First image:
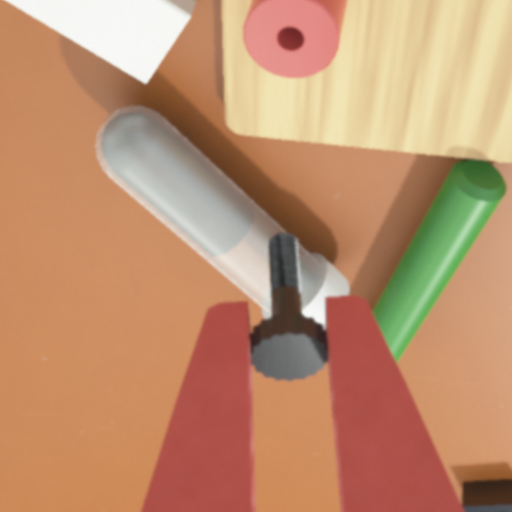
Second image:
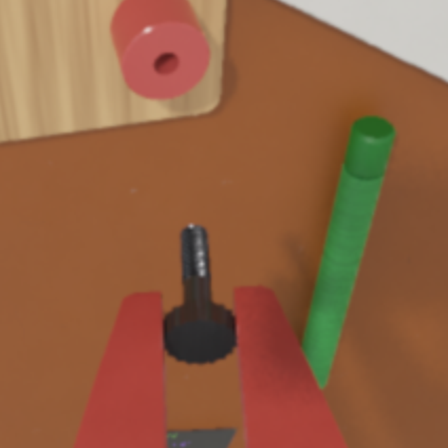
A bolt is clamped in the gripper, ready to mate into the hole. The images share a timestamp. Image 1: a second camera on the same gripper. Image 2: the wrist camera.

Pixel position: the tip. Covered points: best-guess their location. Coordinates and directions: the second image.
[193, 233]
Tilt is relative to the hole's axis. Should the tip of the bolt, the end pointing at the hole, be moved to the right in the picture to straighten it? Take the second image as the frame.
No
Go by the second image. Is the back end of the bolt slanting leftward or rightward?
It slants leftward.
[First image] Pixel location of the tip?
[282, 242]
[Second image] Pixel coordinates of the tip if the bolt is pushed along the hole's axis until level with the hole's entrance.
[136, 58]
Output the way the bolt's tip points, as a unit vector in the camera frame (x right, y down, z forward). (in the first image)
[0.01, -0.78, 0.63]
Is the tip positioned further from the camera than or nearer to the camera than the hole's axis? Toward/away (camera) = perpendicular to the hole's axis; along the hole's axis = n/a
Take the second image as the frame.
Nearer
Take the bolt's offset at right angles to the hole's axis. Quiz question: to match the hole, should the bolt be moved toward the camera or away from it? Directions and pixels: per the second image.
Away from it
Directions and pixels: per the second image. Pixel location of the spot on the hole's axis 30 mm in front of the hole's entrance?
[198, 151]
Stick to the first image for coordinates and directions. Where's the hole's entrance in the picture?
[290, 38]
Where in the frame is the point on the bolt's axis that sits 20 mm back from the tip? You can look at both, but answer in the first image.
[288, 336]
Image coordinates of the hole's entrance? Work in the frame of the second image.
[166, 63]
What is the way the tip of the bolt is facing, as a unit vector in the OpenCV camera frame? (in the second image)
[0.01, -0.78, 0.63]
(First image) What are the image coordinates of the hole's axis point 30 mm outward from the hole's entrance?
[266, 134]
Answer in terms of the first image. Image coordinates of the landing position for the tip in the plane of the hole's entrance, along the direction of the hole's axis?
[322, 51]
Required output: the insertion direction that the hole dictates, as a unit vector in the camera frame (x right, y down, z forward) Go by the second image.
[-0.18, -0.76, 0.63]
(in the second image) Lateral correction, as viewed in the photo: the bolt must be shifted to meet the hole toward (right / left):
Right
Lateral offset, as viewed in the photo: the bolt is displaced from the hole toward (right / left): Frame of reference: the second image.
Left
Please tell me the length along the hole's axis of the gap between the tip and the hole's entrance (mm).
53.9 mm
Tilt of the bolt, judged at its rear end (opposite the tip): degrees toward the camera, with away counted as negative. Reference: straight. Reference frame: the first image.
2°
